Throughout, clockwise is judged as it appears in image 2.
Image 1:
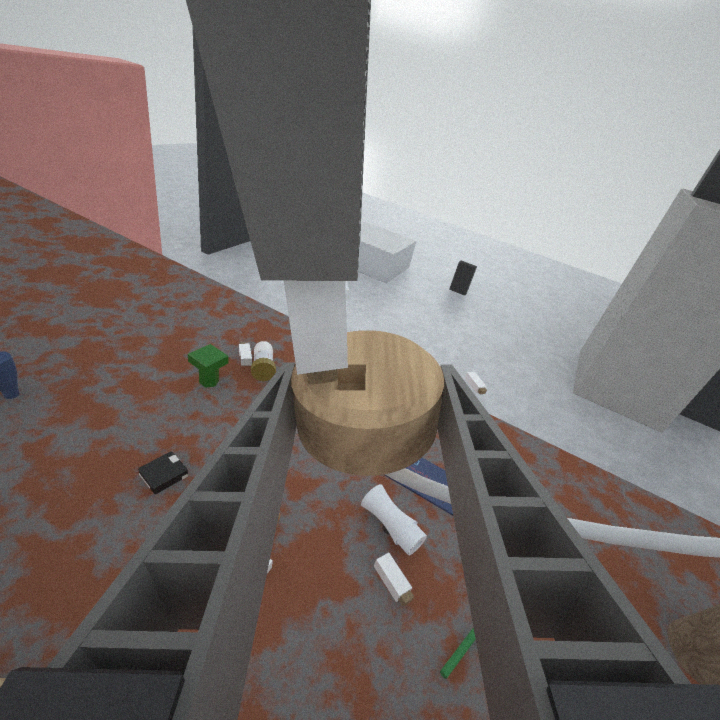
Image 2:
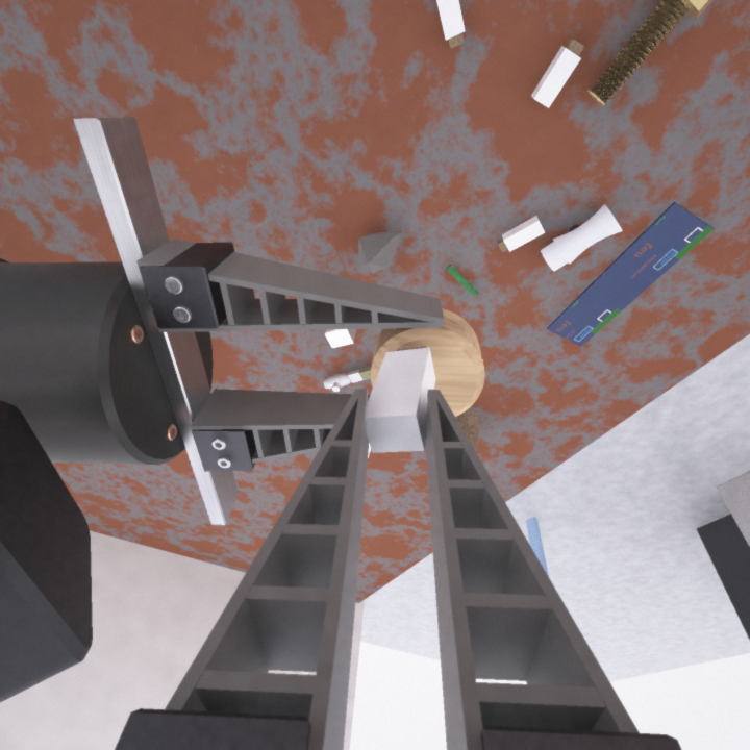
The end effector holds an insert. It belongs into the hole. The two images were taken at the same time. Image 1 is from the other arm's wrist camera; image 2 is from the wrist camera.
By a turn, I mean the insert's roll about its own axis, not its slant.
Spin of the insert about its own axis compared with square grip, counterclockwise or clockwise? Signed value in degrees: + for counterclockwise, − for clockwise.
12
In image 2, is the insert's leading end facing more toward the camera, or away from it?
away
